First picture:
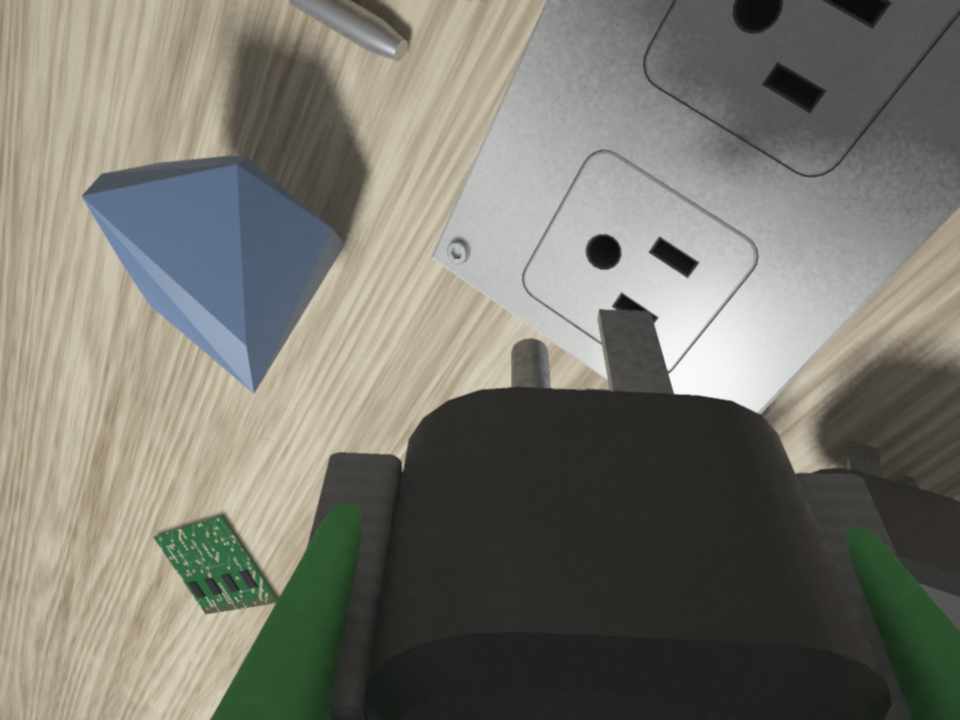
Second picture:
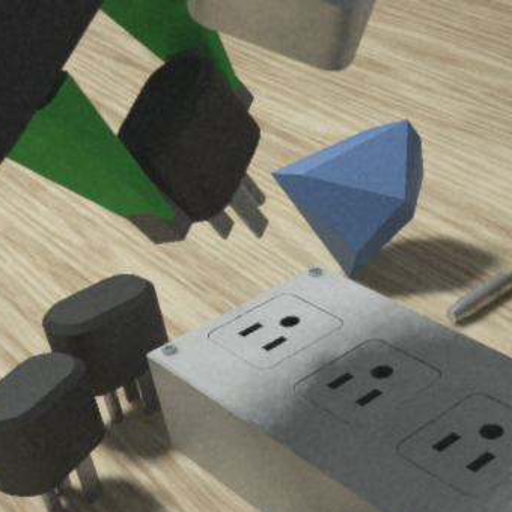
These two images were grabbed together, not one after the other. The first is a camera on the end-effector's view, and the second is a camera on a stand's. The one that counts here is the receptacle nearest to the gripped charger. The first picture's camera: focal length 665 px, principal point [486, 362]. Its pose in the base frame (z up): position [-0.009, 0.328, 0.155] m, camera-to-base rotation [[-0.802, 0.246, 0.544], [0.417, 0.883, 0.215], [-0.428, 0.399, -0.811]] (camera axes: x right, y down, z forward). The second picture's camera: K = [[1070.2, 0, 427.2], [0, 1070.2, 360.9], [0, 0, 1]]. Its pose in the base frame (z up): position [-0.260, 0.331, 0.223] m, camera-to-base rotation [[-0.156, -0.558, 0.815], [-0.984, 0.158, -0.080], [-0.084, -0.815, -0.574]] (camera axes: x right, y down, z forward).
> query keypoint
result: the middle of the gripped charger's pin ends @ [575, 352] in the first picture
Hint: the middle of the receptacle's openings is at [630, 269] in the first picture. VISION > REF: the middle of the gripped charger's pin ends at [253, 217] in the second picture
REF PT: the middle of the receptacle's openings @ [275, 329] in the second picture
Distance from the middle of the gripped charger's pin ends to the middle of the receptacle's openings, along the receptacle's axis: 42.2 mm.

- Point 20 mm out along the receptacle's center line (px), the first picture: [598, 306]
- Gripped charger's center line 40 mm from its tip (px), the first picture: [611, 655]
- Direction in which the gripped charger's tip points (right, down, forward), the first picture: [0.03, -0.62, 0.78]
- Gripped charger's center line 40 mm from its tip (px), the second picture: [174, 122]
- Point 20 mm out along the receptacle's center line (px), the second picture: [264, 275]
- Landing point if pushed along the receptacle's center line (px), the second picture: [276, 336]
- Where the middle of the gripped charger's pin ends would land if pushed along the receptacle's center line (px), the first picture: [650, 261]

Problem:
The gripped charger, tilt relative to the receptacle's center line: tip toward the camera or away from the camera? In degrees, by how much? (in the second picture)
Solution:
Away, 14°

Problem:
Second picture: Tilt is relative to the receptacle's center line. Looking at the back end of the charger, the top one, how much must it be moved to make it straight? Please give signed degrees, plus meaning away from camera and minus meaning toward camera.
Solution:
+14°

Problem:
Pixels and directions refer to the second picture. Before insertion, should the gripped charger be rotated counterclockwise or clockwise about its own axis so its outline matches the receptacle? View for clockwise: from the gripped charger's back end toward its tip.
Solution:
Clockwise

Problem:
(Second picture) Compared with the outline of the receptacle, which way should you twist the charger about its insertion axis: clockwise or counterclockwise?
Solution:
Twist it clockwise.

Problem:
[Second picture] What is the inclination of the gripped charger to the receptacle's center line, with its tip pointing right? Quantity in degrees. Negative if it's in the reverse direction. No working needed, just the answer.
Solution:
23

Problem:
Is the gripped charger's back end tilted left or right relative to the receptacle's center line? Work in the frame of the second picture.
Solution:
Left

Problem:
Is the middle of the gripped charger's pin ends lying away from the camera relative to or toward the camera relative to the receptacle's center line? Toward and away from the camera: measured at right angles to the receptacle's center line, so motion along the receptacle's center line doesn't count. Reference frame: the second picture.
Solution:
Toward

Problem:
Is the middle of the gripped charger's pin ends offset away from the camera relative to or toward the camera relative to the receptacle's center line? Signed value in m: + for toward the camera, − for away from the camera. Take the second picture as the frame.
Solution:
0.004

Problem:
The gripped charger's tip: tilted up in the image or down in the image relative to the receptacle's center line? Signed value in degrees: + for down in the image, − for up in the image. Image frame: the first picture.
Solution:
-12

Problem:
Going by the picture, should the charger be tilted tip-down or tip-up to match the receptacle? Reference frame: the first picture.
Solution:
tip-down
